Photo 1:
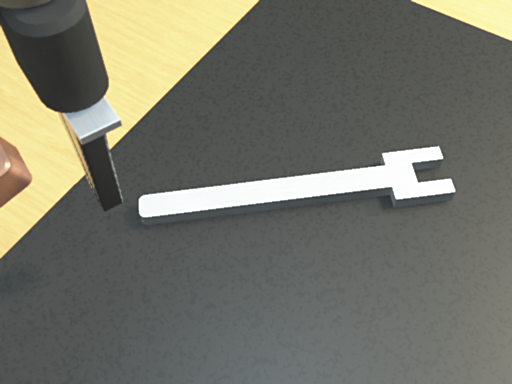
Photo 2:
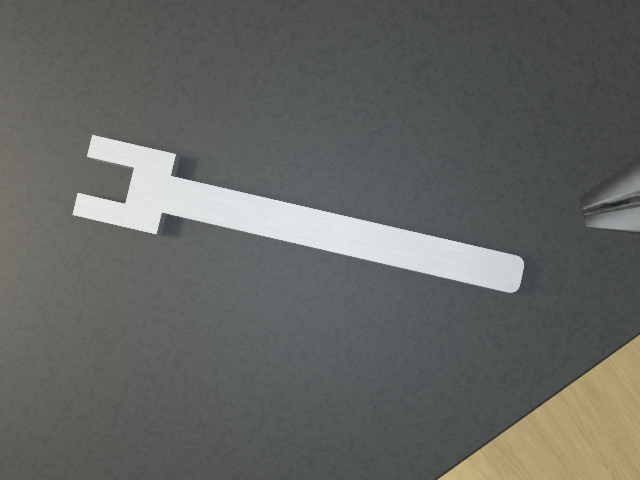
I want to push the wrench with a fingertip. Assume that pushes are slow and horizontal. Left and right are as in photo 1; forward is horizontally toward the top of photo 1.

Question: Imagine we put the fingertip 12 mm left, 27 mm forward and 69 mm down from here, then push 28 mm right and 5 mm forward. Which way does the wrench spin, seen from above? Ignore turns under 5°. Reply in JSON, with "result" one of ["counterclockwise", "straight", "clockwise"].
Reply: {"result": "straight"}
